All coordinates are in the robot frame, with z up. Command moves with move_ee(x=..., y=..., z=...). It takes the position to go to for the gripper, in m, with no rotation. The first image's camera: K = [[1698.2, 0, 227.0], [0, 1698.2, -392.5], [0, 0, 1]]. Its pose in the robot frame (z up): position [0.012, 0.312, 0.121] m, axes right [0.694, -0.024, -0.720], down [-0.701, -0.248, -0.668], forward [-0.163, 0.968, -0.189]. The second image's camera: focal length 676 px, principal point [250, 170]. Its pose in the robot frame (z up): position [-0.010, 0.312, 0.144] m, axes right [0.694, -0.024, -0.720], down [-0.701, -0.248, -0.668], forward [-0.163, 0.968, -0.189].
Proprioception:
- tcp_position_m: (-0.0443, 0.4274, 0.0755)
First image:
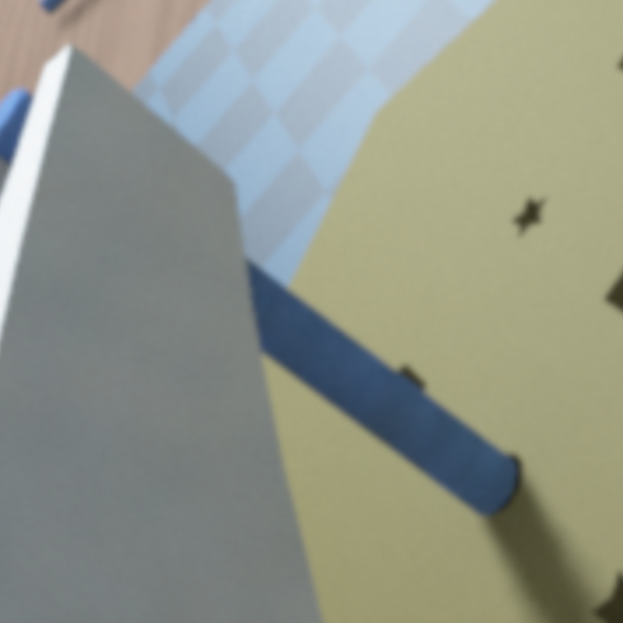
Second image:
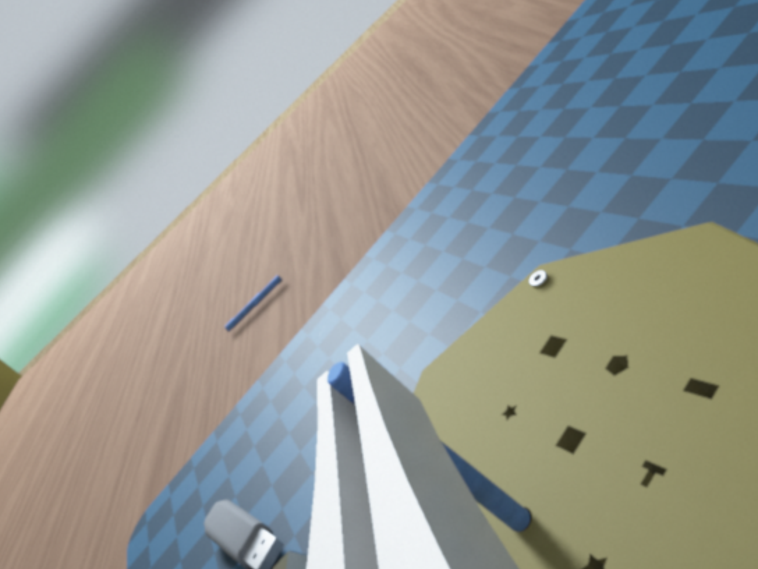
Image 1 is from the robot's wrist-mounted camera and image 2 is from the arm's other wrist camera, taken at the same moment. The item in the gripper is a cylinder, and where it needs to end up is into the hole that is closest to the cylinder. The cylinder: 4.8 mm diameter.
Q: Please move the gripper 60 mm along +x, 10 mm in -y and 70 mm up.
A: move_ee(x=0.0157, y=0.4174, z=0.1455)
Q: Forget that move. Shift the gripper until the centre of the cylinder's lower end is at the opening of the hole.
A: move_ee(x=-0.0442, y=0.4279, z=0.0752)
